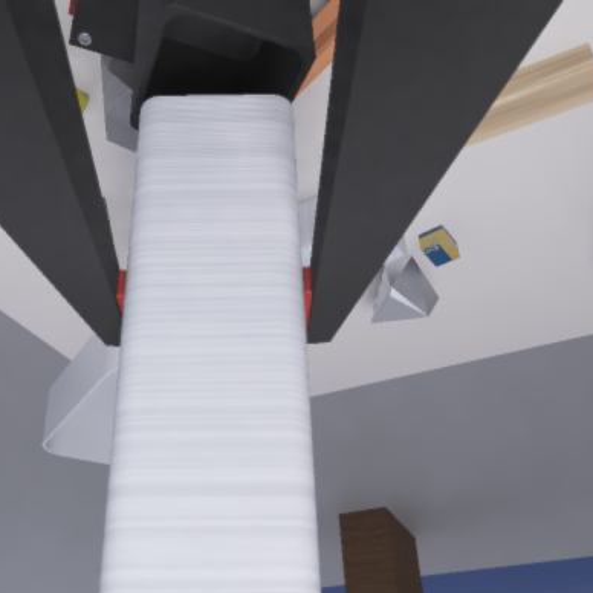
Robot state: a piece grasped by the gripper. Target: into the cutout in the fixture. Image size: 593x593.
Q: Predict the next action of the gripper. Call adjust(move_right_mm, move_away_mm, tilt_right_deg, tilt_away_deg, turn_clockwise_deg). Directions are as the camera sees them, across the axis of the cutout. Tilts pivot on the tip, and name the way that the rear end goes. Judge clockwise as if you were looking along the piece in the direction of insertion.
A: adjust(0.0, -0.1, 1, -1, 21)

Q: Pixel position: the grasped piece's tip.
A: (218, 153)

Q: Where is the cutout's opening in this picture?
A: (218, 92)

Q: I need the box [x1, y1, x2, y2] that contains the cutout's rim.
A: [136, 11, 309, 157]

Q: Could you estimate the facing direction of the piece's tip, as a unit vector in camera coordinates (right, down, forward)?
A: [0.00, -0.88, 0.47]

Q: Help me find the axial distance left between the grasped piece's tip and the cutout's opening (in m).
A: 0.0243 m

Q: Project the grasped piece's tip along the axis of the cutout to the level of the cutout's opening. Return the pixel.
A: (218, 92)
